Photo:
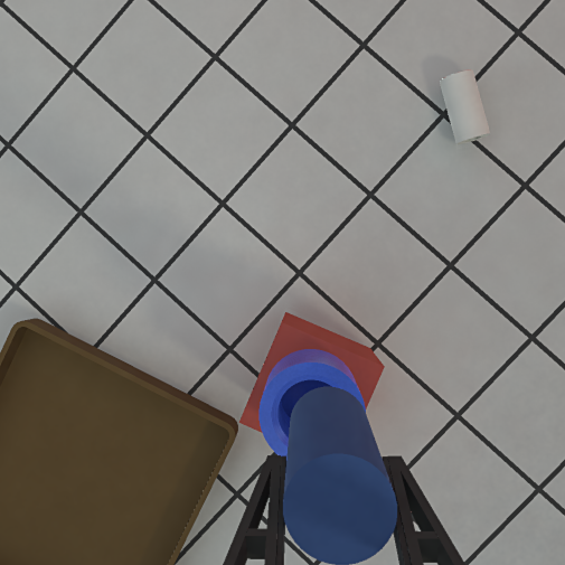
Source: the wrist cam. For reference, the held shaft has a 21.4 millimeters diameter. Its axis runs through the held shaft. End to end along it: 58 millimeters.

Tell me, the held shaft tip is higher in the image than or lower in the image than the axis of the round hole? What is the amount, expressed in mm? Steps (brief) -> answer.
Tip at [328, 424], round hole at [312, 415]
Gap along the axis ≈ 24.5 mm
Pushed straight in, it lands at [325, 405]
Its miss has a component of 9.8 px up in the image
Scale that way ≈ 3.17 px/mm
Offset = 9.8 / 3.17 = 3.1 mm
Final answer: 3.1 mm higher
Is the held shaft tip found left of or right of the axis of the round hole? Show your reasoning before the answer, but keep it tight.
Tip at [328, 424], round hole at [312, 415]
Gap along the axis ≈ 24.5 mm
Pushed straight in, it lands at [325, 405]
Its miss has a component of 13.8 px right
Scale that way ≈ 3.21 px/mm
Offset = 13.8 / 3.21 = 4.3 mm
Final answer: right
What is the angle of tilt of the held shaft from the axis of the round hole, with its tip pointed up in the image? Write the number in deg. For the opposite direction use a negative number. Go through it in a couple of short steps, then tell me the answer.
Tip at [328, 424]
50 mm back along its center line: [337, 493]
If it were straight, that would be at [337, 485]
The difference has a component of 7.4 px down in the image
At about 4.94 px/mm, that's 7.4 / 4.94 = 1.5 mm
Its back end leans asin(1.5 / 50) = 2° that way, so its tip points up in the image
Final answer: 2
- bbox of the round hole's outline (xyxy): [277, 381, 346, 449]
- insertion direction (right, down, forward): [0.10, -0.02, 1.00]
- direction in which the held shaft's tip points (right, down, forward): [0.10, -0.05, 0.99]
